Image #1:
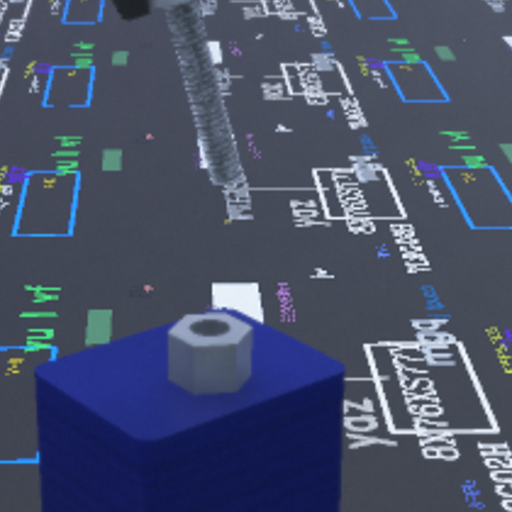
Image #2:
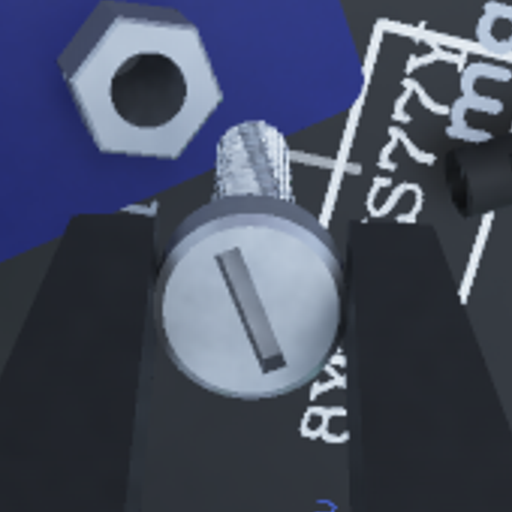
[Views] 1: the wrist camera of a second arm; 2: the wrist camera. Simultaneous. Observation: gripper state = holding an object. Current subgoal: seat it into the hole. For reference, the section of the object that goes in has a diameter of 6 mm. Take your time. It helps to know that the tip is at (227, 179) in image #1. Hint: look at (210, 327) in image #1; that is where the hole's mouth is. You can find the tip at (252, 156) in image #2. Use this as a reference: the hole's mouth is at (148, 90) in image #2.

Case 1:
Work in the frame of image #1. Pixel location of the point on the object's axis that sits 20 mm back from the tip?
(198, 71)
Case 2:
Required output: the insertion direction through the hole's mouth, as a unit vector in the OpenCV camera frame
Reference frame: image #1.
[0.01, 0.93, 0.38]
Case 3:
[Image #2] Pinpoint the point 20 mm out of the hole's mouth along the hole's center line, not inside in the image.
(191, 142)
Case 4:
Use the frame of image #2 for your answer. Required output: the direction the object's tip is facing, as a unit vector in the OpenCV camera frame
[-0.03, -0.36, 0.93]
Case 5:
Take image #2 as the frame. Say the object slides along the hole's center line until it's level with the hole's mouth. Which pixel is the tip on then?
(183, 82)
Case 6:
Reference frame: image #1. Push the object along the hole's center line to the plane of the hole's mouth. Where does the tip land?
(227, 324)
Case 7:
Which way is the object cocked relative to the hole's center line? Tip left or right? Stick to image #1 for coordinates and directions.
Right
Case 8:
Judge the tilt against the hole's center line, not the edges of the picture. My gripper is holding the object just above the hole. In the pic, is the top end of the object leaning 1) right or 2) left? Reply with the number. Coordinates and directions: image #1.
2
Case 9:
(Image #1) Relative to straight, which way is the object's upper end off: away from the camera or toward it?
Its upper end is off toward the camera.
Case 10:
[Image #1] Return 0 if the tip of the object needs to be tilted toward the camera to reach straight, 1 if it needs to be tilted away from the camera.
0
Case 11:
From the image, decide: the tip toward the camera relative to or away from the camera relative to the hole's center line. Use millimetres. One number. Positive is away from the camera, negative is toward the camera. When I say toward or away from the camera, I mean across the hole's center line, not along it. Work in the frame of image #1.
1.6
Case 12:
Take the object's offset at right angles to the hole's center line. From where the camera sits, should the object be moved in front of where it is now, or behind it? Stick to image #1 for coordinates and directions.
in front
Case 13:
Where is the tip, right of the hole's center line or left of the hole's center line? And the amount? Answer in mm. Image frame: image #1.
3.1 mm right
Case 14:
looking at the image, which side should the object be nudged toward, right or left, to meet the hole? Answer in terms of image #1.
left
